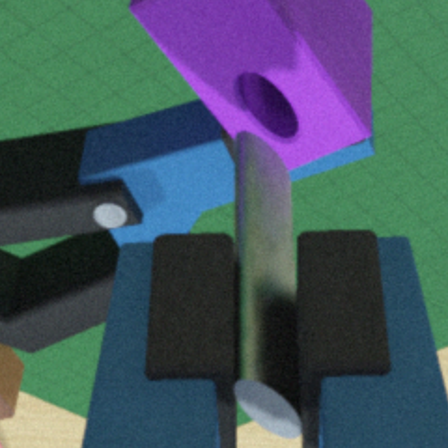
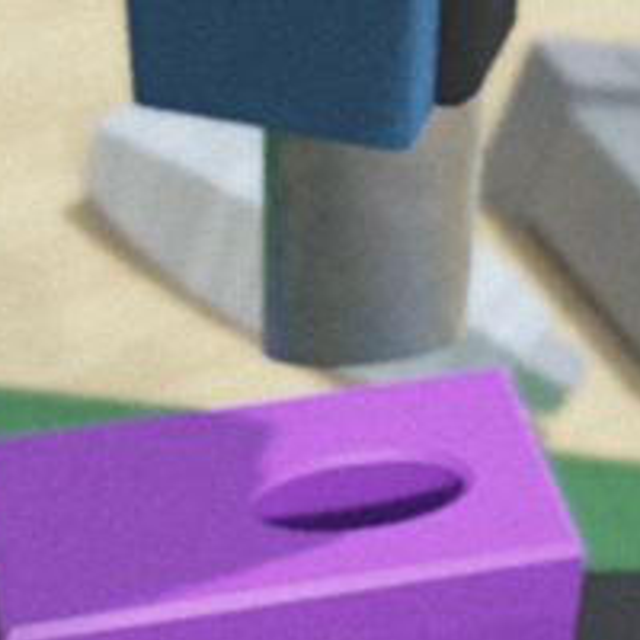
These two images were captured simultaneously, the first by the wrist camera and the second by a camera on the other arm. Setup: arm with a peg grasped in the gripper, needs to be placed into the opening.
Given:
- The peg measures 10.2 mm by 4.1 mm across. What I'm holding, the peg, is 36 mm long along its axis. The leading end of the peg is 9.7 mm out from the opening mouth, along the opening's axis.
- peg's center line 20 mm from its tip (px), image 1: (265, 287)
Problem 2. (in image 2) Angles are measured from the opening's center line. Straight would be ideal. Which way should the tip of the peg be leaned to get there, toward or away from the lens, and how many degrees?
Away from the lens, 5°
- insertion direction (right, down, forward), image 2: [0.01, 0.64, 0.77]
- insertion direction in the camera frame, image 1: [0.07, -0.73, 0.68]
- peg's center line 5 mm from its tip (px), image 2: (368, 251)
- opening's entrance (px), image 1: (268, 108)
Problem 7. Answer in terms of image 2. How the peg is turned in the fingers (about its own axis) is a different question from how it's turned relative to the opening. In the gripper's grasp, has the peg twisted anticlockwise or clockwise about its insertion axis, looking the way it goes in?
Anticlockwise
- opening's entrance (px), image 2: (360, 489)
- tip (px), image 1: (263, 161)
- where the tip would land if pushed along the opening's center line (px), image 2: (359, 489)
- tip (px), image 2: (365, 341)
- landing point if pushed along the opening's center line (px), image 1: (267, 107)
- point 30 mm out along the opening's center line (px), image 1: (251, 292)
